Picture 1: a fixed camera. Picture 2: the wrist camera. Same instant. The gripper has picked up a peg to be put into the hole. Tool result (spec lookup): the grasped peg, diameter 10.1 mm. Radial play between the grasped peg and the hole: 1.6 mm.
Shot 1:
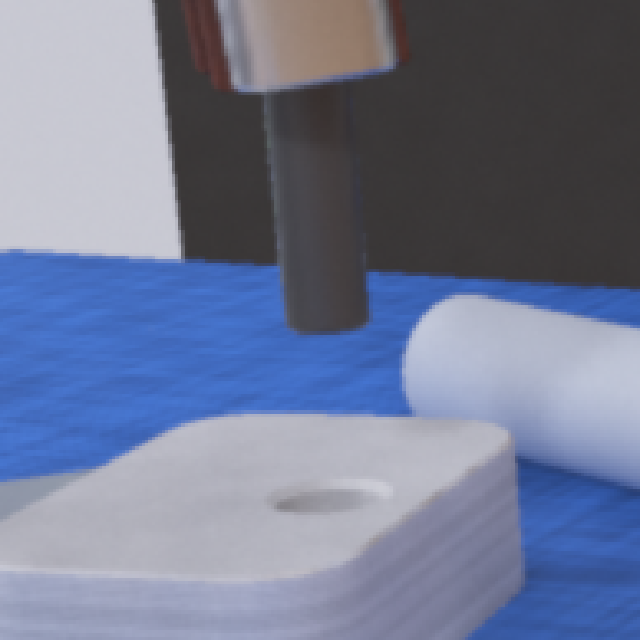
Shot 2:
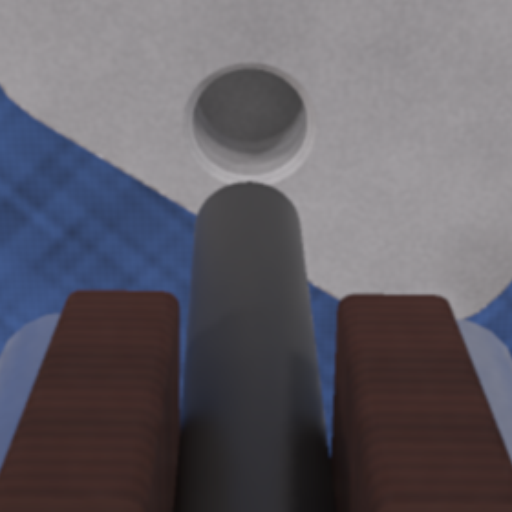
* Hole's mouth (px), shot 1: (329, 495)
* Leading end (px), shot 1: (328, 328)
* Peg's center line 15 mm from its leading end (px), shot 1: (317, 201)
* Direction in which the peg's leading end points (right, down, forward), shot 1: [0.03, 0.95, 0.32]
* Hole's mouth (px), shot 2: (249, 126)
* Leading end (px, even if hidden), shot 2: (247, 225)
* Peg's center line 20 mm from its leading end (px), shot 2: (250, 347)
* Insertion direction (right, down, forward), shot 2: [0.00, -0.38, 0.93]
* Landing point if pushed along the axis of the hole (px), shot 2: (249, 142)
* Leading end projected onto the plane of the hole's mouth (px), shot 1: (344, 493)

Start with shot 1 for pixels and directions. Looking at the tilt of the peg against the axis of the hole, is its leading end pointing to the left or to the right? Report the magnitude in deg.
0°

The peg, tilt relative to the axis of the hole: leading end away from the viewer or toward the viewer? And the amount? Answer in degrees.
1° toward

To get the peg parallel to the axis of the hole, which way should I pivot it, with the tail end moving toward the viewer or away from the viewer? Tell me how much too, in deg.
1° toward
